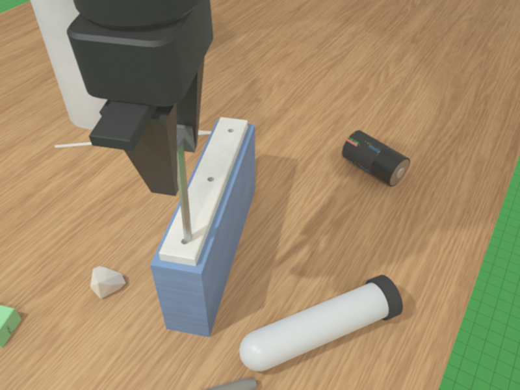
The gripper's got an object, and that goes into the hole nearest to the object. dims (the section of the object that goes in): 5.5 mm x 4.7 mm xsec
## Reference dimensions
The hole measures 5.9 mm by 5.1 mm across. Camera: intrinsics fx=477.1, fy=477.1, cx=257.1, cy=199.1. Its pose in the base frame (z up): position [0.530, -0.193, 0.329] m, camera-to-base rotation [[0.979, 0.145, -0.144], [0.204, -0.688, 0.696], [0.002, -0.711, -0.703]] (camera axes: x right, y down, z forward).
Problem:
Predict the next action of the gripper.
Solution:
Swing the object's rear end 2 degrees left and 5 degrees closer to the camera, pivoting on its tip. Shift the object 2 mm left. Then push it straight in.
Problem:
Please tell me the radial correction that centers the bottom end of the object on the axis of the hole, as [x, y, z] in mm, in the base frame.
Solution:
[-1.9, -1.4, 0.0]
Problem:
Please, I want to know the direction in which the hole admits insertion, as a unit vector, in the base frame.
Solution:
[0.00, 0.00, -1.00]
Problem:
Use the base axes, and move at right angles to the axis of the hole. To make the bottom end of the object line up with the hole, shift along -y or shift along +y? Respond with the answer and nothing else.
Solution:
-y
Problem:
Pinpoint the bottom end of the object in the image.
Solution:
(188, 238)
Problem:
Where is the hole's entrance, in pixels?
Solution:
(185, 241)
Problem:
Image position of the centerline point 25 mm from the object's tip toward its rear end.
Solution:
(185, 209)
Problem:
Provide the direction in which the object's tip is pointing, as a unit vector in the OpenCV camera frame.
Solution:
[-0.02, 0.78, 0.63]
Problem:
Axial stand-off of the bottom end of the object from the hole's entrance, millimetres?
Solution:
1 mm
